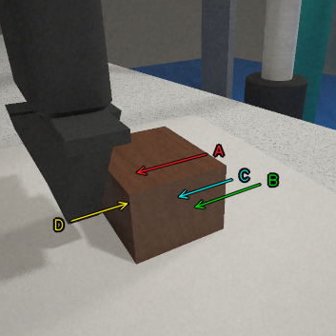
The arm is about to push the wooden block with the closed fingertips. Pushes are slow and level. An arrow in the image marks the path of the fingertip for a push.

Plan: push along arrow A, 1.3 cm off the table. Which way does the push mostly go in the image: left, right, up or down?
left

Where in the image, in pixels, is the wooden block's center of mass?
(152, 184)

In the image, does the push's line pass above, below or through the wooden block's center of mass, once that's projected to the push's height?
Above it

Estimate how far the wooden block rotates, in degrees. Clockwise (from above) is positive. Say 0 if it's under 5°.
-36
